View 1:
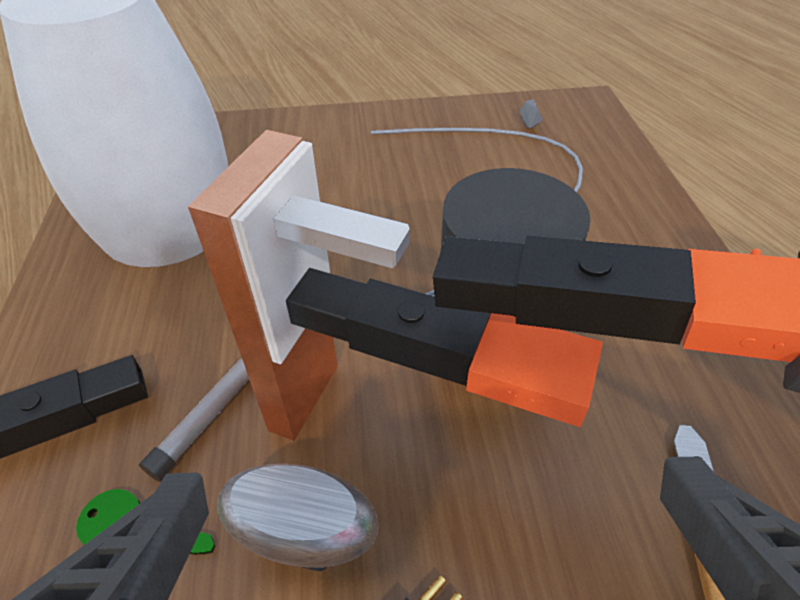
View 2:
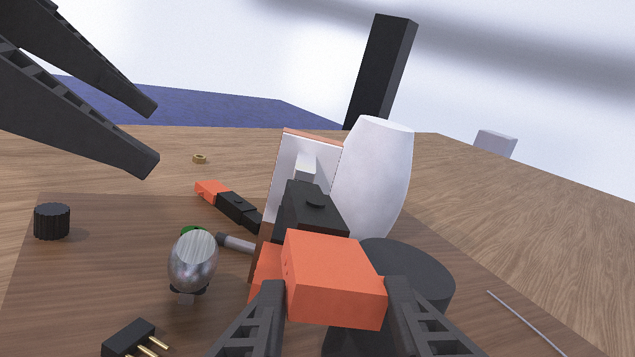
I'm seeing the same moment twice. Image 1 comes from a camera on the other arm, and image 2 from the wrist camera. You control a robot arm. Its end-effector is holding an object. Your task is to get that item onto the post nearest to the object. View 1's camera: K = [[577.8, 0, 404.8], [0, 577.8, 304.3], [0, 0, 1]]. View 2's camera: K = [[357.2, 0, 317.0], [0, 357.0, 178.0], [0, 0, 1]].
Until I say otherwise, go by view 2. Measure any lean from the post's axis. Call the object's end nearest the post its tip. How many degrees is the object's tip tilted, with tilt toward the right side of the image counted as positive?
-7.6°

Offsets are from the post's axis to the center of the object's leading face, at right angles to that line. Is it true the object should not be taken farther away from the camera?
Yes

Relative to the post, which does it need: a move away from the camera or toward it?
toward

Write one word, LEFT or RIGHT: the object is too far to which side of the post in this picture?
LEFT

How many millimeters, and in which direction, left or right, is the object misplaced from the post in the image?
1 mm, left

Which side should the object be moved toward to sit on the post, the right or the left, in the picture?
right

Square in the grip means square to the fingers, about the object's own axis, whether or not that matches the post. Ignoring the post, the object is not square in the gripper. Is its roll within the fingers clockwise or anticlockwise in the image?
Clockwise

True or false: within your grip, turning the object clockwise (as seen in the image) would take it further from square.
True

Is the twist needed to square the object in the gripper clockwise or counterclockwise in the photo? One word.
counterclockwise

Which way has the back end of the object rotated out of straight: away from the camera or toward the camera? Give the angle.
Toward the camera, 4.7°

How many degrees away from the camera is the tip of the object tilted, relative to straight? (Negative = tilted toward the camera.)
4.7°

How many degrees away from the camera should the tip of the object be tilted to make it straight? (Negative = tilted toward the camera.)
-4.7°
